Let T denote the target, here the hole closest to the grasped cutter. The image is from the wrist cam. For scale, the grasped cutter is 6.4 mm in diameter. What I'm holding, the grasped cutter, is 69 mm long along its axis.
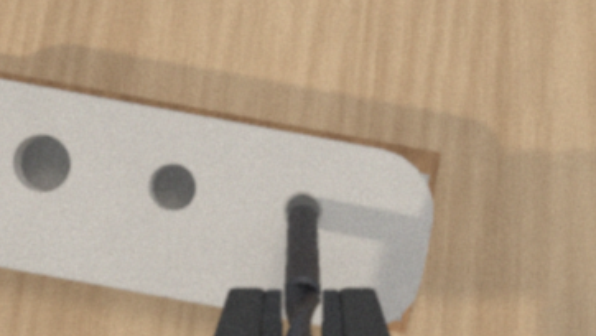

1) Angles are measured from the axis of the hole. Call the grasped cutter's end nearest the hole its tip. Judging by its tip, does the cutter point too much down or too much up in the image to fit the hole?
up

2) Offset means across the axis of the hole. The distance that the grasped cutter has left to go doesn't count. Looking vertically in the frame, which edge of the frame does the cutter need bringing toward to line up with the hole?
The top edge

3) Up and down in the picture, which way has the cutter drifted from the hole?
Down
